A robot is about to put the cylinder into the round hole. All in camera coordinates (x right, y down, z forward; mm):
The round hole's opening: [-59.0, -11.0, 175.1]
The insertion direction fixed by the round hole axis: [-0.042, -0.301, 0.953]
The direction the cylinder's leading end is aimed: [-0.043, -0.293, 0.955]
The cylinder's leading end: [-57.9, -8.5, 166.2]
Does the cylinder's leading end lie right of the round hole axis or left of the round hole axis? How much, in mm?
0.7 mm right
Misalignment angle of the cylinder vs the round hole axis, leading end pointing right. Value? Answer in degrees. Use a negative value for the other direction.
-0.1
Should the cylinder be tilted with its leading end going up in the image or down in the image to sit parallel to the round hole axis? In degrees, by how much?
0.4° up
